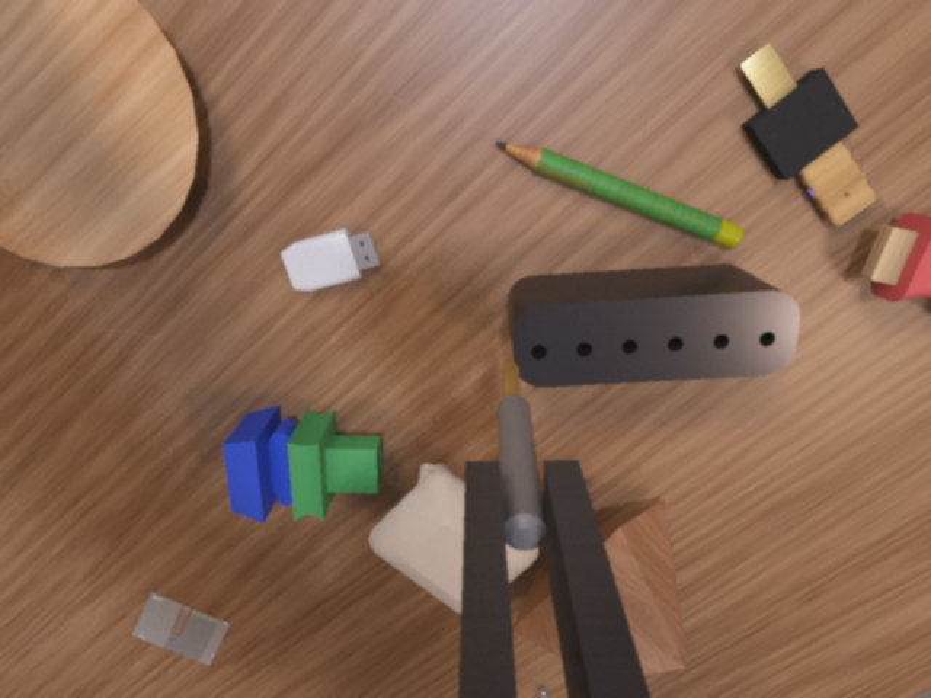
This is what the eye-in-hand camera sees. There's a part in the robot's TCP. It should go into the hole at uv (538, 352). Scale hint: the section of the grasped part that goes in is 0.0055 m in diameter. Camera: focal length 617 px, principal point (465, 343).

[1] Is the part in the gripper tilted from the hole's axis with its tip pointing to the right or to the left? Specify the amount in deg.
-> right, 1°
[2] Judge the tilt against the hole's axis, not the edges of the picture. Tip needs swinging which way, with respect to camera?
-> Away from the camera.
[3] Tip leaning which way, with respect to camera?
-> Toward the camera.
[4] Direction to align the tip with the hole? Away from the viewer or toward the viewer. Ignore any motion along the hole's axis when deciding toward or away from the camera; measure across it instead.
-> away
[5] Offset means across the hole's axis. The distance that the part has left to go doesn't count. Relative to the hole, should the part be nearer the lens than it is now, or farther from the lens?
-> Farther
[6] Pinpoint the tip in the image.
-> (509, 360)
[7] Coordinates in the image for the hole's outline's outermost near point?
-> (537, 344)
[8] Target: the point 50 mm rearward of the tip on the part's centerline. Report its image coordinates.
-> (515, 433)
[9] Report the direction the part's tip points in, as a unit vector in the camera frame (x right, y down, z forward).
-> [0.03, -0.38, 0.93]
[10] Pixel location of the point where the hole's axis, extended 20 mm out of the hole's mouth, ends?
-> (544, 373)
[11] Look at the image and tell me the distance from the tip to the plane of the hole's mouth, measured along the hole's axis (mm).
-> 10.1 mm
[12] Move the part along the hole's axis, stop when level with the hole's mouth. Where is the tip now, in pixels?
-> (508, 349)
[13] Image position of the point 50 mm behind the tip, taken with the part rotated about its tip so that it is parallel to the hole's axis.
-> (519, 427)
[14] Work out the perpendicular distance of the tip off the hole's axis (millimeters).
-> 11.3 mm
